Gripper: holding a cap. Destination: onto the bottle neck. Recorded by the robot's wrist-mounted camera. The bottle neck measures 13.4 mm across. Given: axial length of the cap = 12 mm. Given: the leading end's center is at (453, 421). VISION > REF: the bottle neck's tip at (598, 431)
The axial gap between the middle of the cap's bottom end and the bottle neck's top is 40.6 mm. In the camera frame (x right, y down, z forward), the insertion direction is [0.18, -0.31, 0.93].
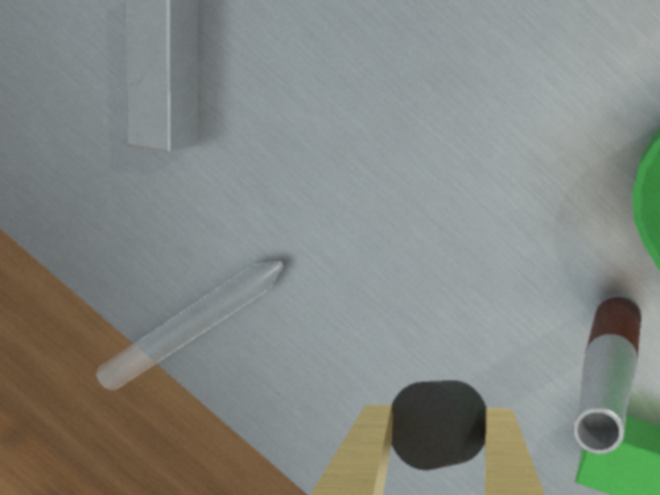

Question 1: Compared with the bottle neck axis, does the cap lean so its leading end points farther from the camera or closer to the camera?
farther
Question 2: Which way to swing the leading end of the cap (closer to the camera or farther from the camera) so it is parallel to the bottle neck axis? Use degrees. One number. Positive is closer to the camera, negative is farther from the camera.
13
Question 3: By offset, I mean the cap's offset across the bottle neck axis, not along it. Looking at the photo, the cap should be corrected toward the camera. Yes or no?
No
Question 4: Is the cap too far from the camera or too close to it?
Too close to the camera, by 9.8 mm.
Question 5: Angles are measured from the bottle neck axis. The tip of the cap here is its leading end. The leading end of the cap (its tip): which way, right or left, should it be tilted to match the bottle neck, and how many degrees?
Left, 23°
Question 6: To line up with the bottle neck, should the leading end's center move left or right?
right
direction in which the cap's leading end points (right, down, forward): [0.48, 0.03, 0.88]
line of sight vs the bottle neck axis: 25°
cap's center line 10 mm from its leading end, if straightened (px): (442, 441)
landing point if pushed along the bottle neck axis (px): (488, 357)
